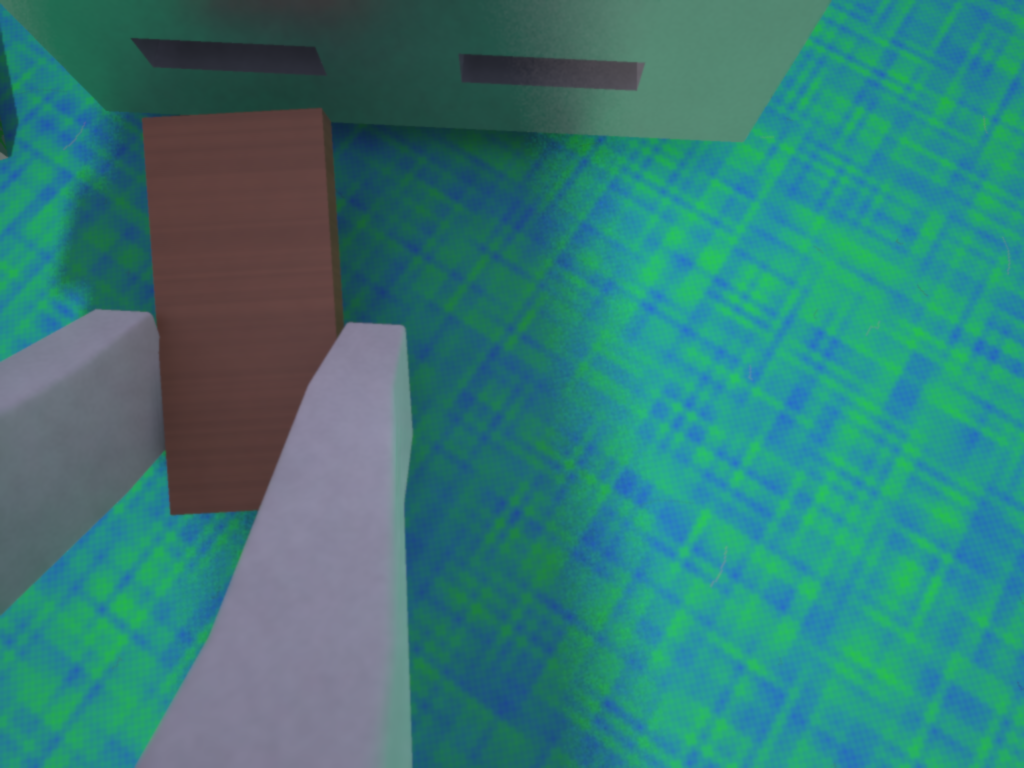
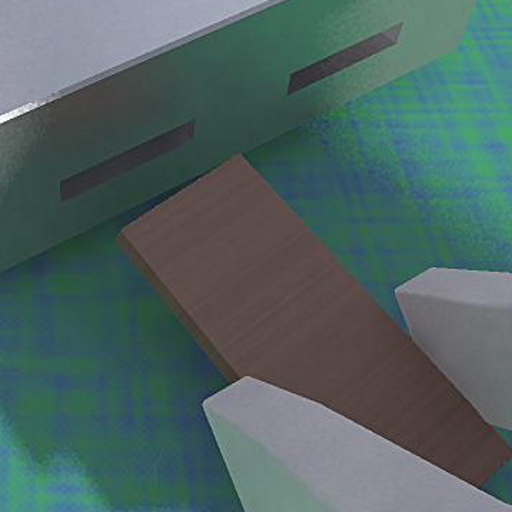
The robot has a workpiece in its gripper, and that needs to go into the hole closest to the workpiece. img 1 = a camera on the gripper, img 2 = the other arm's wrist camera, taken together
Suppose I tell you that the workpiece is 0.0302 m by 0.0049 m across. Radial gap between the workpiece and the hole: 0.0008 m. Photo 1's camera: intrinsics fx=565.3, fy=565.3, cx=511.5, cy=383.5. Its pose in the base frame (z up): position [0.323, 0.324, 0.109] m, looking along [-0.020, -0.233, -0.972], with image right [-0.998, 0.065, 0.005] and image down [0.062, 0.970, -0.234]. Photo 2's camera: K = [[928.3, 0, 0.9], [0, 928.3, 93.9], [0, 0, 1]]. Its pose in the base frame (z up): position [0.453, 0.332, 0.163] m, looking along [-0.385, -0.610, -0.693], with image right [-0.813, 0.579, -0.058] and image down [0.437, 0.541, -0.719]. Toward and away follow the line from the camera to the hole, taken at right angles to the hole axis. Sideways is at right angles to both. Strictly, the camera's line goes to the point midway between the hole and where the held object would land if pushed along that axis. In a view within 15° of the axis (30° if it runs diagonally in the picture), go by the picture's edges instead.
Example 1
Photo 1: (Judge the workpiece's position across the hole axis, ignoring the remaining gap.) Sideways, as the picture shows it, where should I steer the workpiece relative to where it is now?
Further left
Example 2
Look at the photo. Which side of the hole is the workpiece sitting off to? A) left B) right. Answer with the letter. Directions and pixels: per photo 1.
B
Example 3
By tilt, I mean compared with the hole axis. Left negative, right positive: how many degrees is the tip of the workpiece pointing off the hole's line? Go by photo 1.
-13°
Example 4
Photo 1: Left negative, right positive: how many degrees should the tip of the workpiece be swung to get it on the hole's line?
13°
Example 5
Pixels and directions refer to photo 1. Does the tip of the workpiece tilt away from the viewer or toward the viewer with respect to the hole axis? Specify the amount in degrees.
9° toward
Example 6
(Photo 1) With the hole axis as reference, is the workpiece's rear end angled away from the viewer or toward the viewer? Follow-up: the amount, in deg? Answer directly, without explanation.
9° away
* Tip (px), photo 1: (238, 118)
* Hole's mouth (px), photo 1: (231, 57)
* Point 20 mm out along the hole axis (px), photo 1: (211, 156)
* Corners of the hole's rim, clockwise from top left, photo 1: (129, 37), (315, 46), (327, 75), (153, 67)
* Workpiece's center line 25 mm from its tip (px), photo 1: (248, 264)
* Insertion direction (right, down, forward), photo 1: [0.05, -0.97, 0.23]
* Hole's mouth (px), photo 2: (129, 160)
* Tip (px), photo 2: (178, 195)
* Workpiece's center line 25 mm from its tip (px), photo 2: (268, 300)
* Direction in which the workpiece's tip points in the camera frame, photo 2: [-0.57, -0.71, 0.41]
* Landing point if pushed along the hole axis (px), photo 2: (141, 155)
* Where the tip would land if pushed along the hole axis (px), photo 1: (250, 60)
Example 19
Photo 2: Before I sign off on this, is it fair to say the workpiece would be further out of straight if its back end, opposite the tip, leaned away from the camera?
Yes
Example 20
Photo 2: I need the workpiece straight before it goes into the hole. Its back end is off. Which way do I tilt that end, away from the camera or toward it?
Toward the camera.
